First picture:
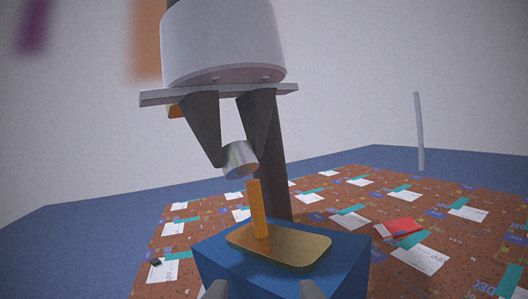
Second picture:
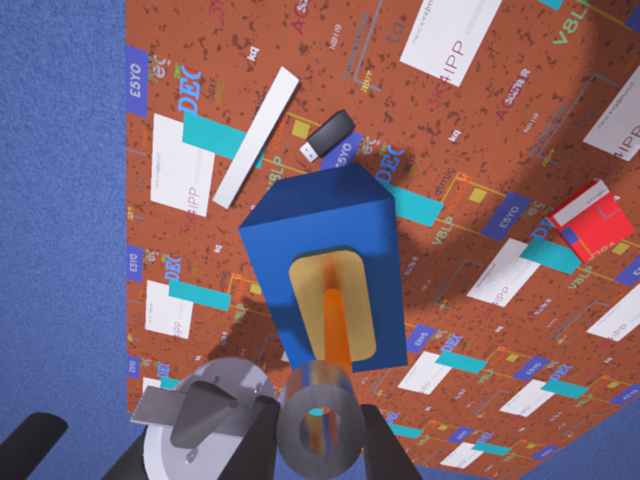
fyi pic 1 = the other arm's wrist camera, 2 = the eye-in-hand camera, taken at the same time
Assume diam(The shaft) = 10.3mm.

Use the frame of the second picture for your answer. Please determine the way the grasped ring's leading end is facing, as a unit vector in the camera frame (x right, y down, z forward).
[-0.05, 0.10, 0.99]
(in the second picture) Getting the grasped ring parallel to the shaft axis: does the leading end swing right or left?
right
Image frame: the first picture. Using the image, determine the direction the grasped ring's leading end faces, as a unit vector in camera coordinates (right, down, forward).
[0.38, 0.85, -0.37]
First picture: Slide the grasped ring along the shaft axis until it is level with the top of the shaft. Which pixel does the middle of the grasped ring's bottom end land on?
(244, 183)
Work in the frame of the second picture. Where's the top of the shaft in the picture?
(338, 371)
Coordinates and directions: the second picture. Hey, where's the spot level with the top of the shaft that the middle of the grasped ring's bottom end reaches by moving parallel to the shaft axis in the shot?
(318, 374)
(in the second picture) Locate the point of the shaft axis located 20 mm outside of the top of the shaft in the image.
(343, 433)
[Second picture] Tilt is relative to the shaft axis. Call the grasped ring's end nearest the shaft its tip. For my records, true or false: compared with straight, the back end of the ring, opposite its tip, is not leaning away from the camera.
True
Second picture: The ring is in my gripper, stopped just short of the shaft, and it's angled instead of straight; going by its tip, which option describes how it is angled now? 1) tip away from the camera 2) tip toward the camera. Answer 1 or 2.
1
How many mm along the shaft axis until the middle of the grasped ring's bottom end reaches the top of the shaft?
8.2 mm
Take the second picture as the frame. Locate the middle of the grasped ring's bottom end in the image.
(318, 396)
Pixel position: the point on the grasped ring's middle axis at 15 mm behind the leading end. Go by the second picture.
(321, 425)
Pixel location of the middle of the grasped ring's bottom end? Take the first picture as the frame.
(242, 172)
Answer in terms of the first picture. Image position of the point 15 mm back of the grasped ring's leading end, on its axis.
(235, 152)
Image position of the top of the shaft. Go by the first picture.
(252, 180)
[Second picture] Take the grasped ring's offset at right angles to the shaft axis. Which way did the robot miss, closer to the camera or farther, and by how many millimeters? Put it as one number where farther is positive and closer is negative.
+1.6 mm
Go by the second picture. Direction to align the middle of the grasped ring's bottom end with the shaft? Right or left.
right
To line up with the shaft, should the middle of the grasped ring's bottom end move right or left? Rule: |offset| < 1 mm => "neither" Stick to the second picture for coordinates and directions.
right
